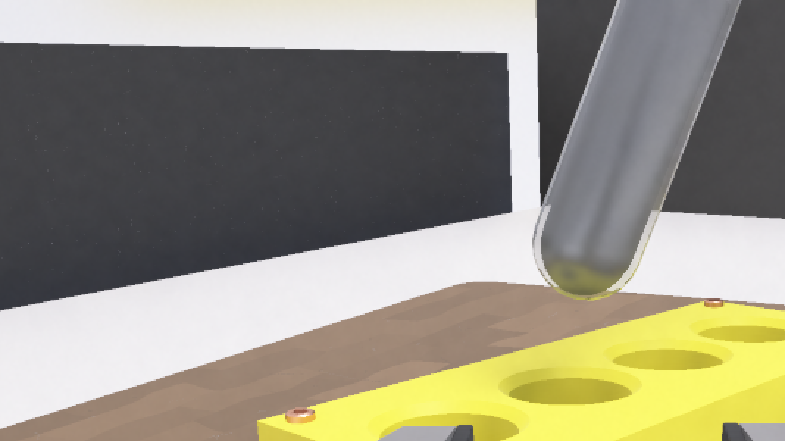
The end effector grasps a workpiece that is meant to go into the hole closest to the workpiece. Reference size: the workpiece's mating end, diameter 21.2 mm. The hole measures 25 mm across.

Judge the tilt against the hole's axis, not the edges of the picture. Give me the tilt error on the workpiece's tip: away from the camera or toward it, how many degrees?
Toward the camera, 5°

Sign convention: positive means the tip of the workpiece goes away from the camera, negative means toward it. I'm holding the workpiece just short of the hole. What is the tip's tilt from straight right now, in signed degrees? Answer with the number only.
-5

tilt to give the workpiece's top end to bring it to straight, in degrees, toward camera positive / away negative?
+5°

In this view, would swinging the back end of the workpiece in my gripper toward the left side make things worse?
No

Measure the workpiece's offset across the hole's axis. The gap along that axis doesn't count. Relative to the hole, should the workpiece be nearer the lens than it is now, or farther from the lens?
Farther
